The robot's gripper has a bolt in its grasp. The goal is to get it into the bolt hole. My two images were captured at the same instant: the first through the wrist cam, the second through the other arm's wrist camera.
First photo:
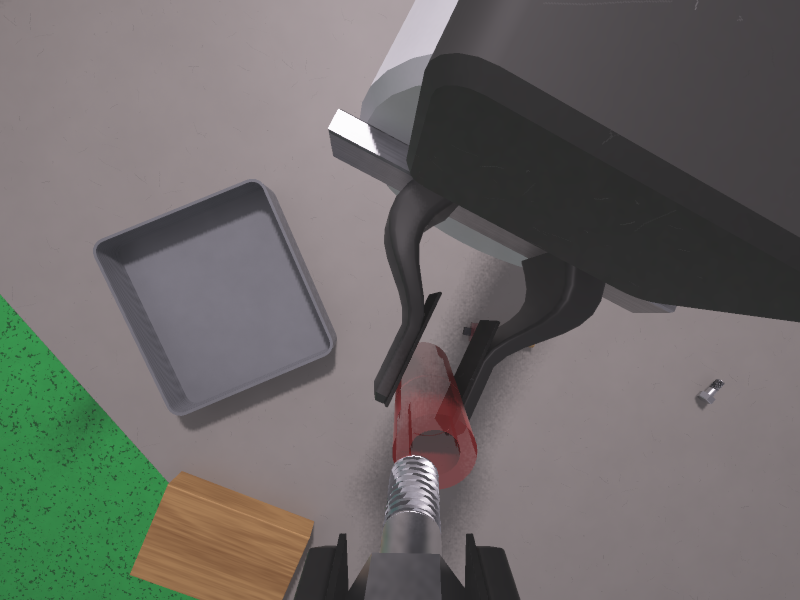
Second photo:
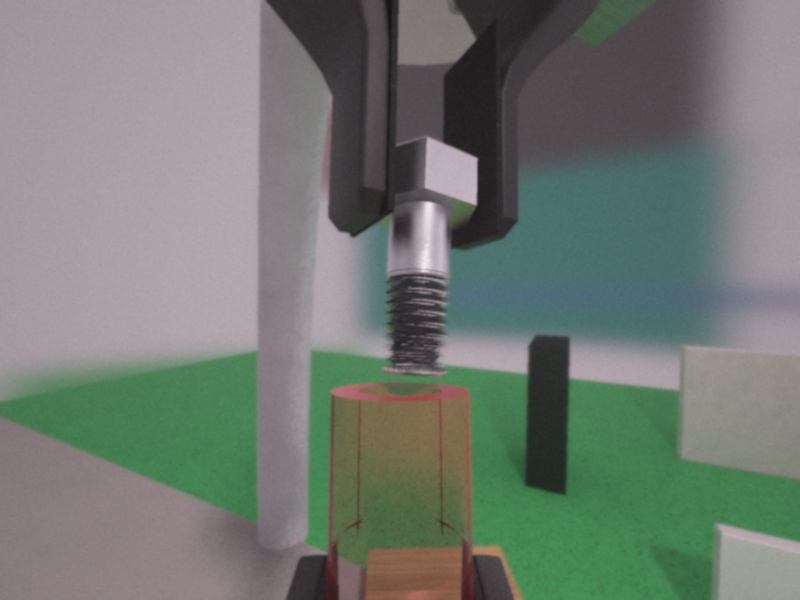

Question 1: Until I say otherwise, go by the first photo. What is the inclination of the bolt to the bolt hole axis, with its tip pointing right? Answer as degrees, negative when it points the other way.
4

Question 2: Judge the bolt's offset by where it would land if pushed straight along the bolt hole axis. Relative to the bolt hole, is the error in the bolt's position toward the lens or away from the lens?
Away from the lens

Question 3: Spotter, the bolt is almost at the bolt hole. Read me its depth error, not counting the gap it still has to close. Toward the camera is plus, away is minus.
-3 mm

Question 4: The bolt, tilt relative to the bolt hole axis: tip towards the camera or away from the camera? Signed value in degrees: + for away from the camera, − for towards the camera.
0

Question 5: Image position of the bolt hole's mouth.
[434, 452]

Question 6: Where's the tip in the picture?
[414, 474]

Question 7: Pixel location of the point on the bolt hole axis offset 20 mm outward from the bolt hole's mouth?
[450, 567]

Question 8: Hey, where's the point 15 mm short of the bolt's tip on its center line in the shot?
[410, 560]

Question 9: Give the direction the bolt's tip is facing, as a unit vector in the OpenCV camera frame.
[0.07, -0.22, 0.97]

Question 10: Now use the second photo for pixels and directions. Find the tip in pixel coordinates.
[414, 373]

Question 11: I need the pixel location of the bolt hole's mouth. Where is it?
[400, 390]

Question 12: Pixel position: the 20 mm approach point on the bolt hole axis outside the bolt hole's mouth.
[400, 206]

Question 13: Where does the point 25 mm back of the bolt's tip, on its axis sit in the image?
[422, 175]

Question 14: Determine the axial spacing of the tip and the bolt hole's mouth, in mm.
1 mm

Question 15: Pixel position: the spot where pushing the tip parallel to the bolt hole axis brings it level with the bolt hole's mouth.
[414, 385]

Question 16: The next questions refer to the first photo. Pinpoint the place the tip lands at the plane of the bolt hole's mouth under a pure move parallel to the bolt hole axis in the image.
[414, 469]

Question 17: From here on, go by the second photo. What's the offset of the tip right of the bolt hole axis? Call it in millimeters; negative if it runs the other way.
2
